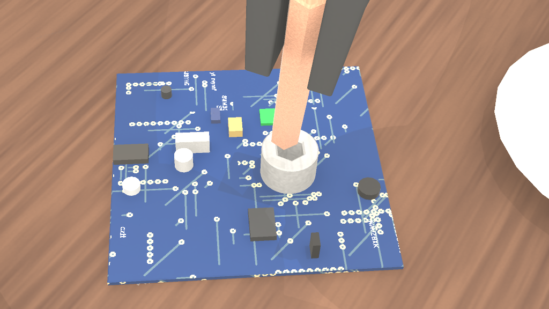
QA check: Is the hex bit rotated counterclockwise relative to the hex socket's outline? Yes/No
No

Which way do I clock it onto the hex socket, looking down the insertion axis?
Counterclockwise

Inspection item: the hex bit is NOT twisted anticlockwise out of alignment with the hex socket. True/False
True

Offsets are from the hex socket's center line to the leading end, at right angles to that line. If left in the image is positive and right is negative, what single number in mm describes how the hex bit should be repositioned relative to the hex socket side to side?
-1.9 mm

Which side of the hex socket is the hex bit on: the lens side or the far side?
the lens side

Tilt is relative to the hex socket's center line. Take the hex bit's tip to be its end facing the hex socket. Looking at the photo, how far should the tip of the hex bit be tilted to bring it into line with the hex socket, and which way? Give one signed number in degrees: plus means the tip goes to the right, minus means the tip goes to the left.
2°

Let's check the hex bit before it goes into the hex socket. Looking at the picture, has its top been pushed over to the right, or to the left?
Right

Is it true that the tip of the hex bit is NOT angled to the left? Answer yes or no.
no

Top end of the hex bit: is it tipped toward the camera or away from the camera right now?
toward

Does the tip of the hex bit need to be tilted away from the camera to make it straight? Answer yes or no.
no
